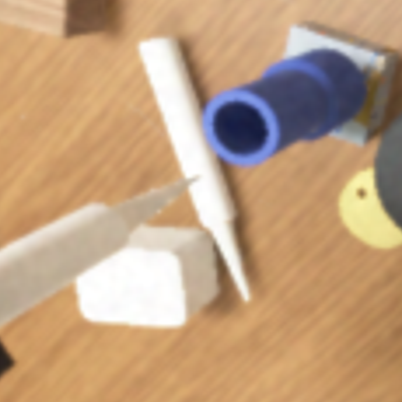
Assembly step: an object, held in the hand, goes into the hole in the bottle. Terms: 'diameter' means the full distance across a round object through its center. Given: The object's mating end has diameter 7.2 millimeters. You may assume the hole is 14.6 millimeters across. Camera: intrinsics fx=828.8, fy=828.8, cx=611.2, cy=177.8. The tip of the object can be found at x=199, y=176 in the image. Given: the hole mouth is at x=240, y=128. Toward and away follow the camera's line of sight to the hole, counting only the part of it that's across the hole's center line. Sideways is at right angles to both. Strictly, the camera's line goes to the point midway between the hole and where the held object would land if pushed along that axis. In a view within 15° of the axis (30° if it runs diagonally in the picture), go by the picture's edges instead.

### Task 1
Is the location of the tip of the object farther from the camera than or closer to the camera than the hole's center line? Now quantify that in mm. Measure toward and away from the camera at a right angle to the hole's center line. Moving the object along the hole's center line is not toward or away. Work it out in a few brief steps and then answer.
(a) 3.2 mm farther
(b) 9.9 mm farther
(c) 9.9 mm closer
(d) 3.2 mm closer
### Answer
Tip at x=199, y=176, hole at x=240, y=128
Gap along the axis ≈ 20.3 mm
Pushed straight in, it lands at x=242, y=153
Its miss has a component of 11.4 px farther from the camera
Scale that way ≈ 3.59 px/mm
Offset = 11.4 / 3.59 = 3.2 mm
Answer: a
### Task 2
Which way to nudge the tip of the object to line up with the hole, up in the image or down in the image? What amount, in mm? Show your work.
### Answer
Tip at x=199, y=176, hole at x=240, y=128
Gap along the axis ≈ 20.3 mm
Pushed straight in, it lands at x=242, y=153
Its miss has a component of 23.0 px down in the image
Scale that way ≈ 4.08 px/mm
Offset = 23.0 / 4.08 = 5.6 mm
Answer: Up, 5.6 mm
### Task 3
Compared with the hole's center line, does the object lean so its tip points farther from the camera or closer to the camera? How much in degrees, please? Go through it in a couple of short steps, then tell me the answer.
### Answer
If it were straight, the object would be seen about 34° from end-on
It's seen about 40° from end-on
Its rear end leans 40 - 34 = 6° farther from the camera, so its tip points closer to the camera
Answer: Closer, 6°
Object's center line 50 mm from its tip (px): x=26, y=273
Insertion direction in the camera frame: [0.07, -0.29, 0.95]
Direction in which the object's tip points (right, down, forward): [0.14, -0.34, 0.93]
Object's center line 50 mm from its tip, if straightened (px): x=42, y=260
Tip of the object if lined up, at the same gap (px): x=196, y=149
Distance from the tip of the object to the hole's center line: 6.5 mm
